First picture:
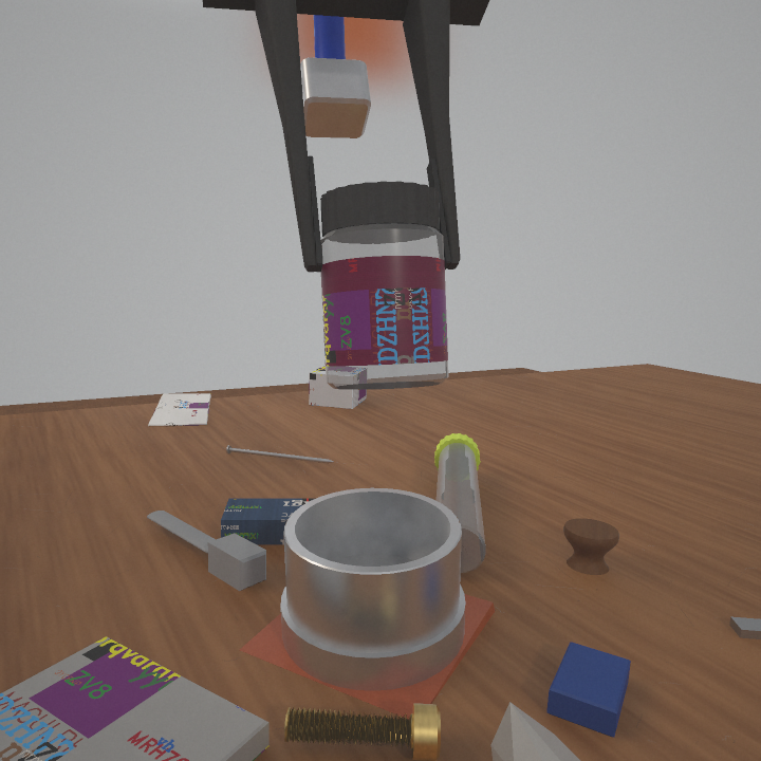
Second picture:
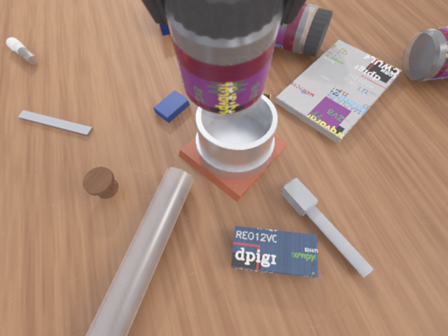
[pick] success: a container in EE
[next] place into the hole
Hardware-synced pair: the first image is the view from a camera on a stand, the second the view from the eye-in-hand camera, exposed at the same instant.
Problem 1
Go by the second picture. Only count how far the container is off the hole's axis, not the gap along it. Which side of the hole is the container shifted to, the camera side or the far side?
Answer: The camera side, 17.7 mm.
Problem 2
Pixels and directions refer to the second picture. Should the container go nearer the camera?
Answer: No
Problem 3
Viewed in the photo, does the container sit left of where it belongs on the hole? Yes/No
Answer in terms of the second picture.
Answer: Yes
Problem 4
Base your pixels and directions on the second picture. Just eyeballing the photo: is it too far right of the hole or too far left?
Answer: It's too far left.
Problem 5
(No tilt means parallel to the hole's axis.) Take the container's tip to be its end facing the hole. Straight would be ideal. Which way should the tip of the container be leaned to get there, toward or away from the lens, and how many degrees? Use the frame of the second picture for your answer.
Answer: Toward the lens, 12.0°
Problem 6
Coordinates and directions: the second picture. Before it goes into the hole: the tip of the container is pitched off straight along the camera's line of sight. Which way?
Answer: Away from the lens
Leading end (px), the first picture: (387, 385)
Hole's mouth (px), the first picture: (372, 524)
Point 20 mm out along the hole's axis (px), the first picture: (372, 465)
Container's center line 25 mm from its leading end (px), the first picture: (384, 308)
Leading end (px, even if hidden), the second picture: (224, 86)
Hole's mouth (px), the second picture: (236, 115)
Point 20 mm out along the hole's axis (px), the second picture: (238, 93)
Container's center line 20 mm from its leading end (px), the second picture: (224, 58)
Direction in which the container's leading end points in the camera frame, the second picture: [0.00, 0.32, 0.95]
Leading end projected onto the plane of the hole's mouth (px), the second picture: (223, 135)
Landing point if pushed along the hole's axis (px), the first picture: (387, 498)
